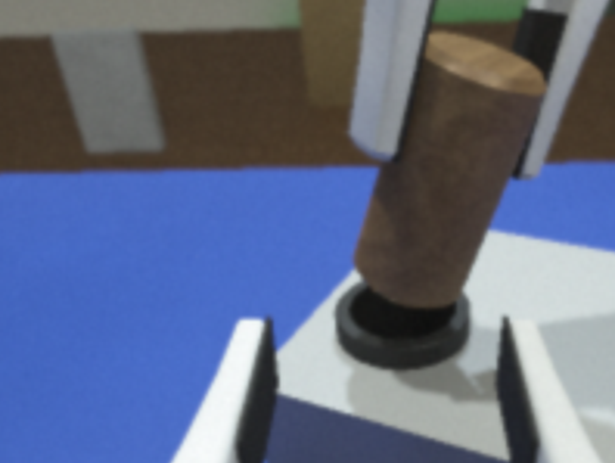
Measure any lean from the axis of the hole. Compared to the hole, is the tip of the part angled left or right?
Left.
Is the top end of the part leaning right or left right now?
Right
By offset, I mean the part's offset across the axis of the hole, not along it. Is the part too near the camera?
Yes
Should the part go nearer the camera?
No
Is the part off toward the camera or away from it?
toward
